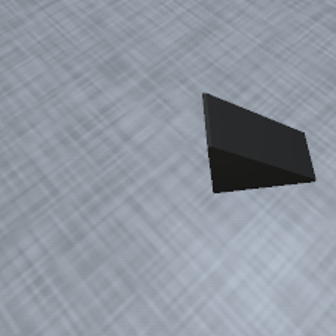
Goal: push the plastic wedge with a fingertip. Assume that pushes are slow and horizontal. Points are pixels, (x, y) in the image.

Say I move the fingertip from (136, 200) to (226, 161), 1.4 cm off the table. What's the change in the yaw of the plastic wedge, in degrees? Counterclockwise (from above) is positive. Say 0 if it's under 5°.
0
